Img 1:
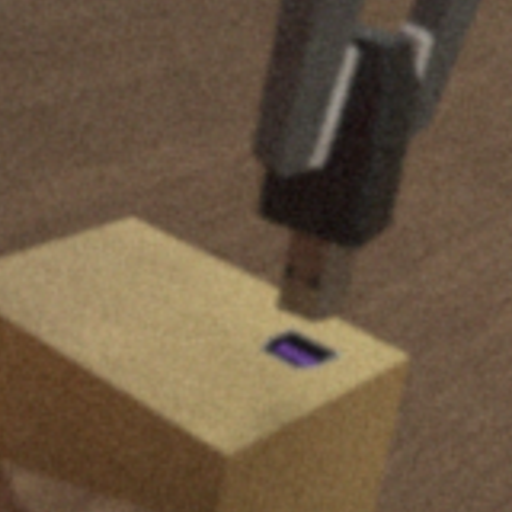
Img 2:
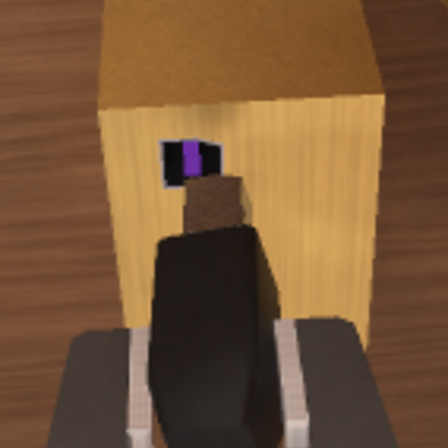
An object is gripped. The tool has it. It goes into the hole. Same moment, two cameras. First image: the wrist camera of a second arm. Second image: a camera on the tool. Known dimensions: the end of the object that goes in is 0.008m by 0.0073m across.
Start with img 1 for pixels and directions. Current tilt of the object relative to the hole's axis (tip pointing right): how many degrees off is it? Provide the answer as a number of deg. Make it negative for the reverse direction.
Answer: -2
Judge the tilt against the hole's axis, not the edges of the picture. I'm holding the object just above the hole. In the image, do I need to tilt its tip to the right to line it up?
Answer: Yes
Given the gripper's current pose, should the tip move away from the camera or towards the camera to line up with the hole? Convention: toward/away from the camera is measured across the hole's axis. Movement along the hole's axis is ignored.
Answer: Away
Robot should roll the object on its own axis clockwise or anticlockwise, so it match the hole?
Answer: clockwise
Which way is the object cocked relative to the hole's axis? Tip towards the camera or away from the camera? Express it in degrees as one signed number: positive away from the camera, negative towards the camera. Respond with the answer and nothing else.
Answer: -3
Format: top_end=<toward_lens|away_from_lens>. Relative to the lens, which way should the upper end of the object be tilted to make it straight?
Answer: top_end=toward_lens
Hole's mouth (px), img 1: (297, 350)
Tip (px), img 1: (306, 308)
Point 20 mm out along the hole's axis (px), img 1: (319, 217)
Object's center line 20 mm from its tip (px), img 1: (335, 164)
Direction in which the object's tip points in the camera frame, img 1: [-0.14, 0.88, 0.46]
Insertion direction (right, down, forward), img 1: [-0.09, 0.86, 0.50]
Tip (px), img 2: (220, 194)
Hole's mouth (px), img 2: (192, 163)
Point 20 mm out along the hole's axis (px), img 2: (197, 277)
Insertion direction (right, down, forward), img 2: [-0.03, -0.58, 0.81]
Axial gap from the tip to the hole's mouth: 9 mm
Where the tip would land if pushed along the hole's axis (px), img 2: (216, 147)
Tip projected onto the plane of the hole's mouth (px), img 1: (296, 366)
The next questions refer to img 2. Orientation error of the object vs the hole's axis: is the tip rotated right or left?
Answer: Right
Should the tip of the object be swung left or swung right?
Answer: It should be swung left.
